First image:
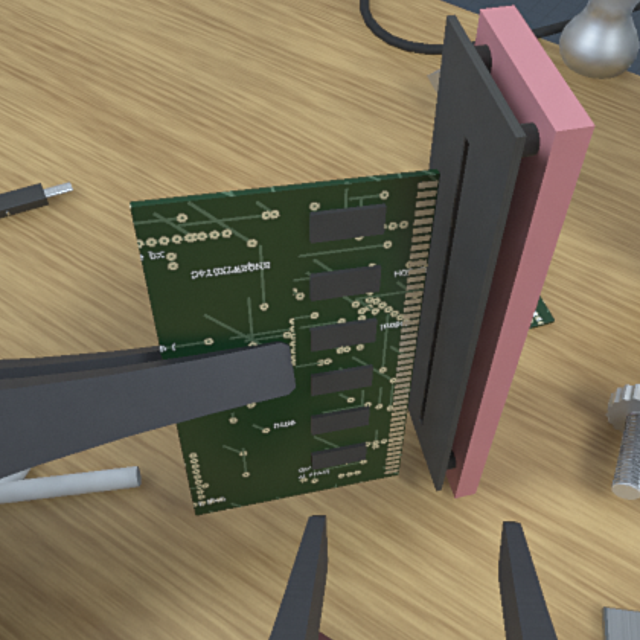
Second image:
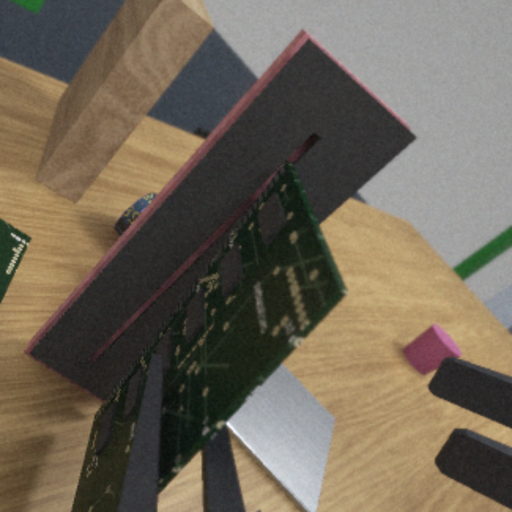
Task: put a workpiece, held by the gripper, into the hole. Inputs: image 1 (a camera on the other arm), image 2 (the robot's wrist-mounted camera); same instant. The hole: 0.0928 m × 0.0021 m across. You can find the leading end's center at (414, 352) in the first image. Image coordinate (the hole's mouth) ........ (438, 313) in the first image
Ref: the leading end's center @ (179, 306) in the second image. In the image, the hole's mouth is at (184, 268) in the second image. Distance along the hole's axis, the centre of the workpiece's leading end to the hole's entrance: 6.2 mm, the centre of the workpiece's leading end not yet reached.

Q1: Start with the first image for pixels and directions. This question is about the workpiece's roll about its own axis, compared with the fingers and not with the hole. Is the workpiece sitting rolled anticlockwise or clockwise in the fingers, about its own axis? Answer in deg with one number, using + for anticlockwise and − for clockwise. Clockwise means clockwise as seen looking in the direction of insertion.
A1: -30

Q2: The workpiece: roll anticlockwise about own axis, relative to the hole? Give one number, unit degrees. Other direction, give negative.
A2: 7

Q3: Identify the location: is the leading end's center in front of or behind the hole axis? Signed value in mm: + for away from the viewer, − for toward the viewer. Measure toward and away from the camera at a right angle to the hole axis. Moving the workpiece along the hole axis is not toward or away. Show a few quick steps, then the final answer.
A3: The first image: leading end at (414, 352), hole at (438, 313)
The second image: leading end at (179, 306), hole at (184, 268)
Let g be the gap along the axis, d the offset away from the first image's camera, and s the offset downward in the first image
s ≈ 7.3 mm
In the first image it looks 6.7 mm out along the axis: 0.96 g + 0.27 d - 0.01 s = 6.7
In the second image it looks 0.0 mm across the axis (right is positive): -0.93 d + 0.37 s = 0.0
Solving: g = 6.2 mm, d = 2.9 mm
So: 2.9

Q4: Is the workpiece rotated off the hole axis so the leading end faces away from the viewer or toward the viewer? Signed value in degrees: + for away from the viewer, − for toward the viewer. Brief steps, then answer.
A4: If it were straight, the workpiece would be seen about 77° from end-on
It's seen about 74° from end-on
Its tail end leans 77 - 74 = 3° toward the viewer, so its leading end points away from the viewer
So: 3

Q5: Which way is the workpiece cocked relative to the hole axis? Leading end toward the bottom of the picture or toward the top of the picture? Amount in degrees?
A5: down, 2°

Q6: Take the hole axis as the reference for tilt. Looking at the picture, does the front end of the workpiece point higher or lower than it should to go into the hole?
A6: lower
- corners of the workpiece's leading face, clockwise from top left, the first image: (436, 179), (439, 184), (399, 470), (397, 465)
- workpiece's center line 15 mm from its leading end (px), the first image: (349, 362)
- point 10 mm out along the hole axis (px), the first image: (394, 321)
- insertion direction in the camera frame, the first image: [0.96, -0.19, 0.18]
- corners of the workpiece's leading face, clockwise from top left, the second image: (280, 167), (285, 171), (103, 411), (98, 408)
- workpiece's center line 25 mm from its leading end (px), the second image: (174, 371)
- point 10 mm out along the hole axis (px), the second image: (181, 290)
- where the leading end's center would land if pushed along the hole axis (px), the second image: (181, 292)
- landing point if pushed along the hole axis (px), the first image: (441, 346)
